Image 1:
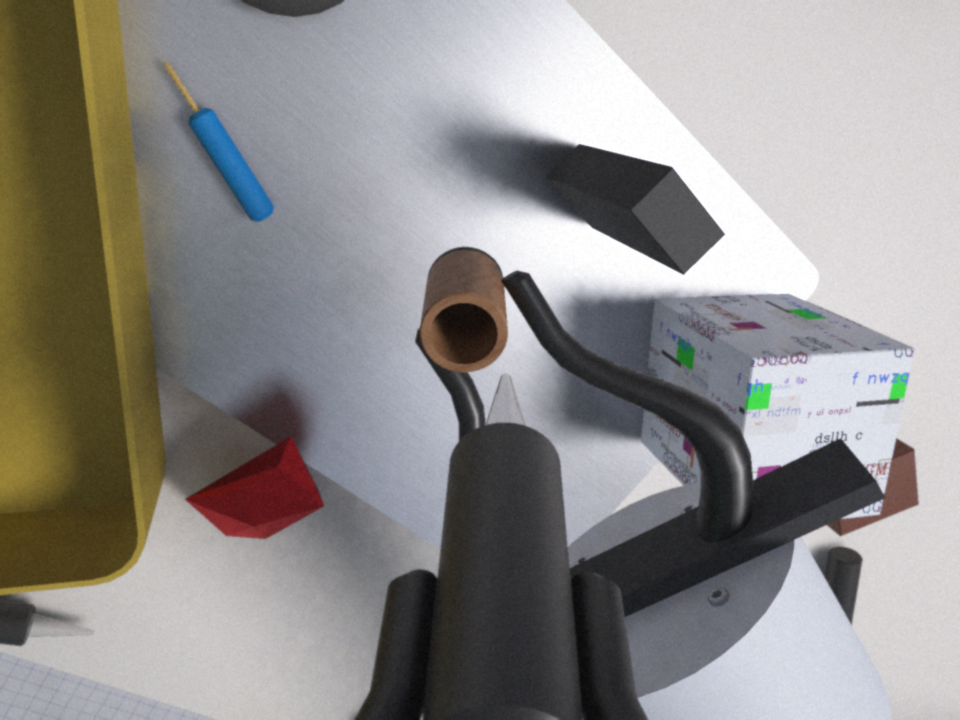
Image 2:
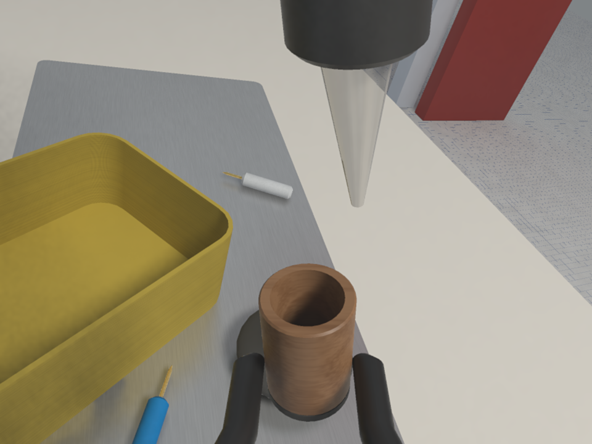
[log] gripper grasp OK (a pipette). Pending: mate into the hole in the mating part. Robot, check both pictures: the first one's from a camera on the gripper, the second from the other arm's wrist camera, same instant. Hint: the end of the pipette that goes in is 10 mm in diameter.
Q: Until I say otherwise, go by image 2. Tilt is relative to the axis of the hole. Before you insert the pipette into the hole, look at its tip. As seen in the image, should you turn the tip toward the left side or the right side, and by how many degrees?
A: The left side, 4 degrees
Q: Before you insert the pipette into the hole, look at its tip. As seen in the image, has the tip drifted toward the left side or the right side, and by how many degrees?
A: The right side, 4 degrees
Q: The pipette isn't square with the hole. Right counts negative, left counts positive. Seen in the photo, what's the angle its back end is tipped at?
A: 4°
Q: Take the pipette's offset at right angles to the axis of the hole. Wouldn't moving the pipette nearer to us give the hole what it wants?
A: No
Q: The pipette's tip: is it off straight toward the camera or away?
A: Away, by 2°.
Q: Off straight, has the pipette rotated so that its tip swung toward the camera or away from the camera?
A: Away from the camera
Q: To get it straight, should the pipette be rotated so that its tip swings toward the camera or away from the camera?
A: Toward the camera
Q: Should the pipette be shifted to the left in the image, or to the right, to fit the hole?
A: It should be shifted to the left.
